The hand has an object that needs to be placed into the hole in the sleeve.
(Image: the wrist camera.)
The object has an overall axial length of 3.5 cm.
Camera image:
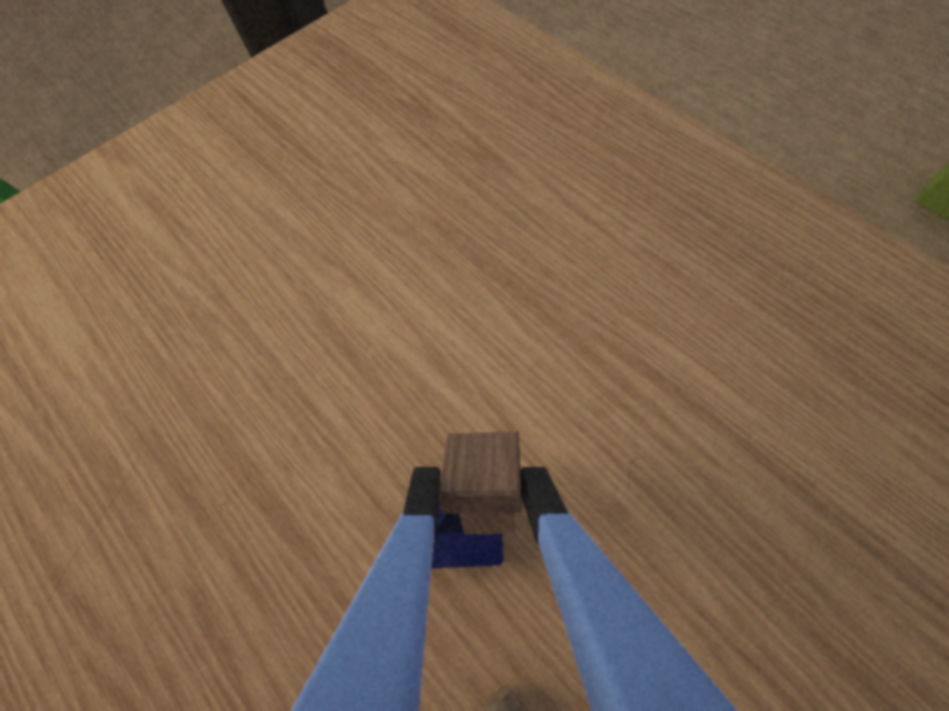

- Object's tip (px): [490, 519]
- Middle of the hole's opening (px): [461, 517]
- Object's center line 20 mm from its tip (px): [484, 487]
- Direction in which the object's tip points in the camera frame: [0.11, 0.80, 0.59]
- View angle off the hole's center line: 4°
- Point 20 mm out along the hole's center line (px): [457, 517]
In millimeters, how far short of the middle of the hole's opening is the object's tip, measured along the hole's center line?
Unclear when looking along the axis: roughly 1 to 20 mm. A look from the side would settle it.
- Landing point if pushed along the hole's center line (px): [490, 519]
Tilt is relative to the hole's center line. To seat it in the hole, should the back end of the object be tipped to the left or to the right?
right
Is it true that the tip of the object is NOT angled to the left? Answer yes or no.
yes
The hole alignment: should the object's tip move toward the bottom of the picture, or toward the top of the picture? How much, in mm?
0.8 mm up
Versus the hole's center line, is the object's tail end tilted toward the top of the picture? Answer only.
Yes
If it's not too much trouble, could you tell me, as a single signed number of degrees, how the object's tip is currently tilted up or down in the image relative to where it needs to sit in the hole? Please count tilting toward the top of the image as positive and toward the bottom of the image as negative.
-32°
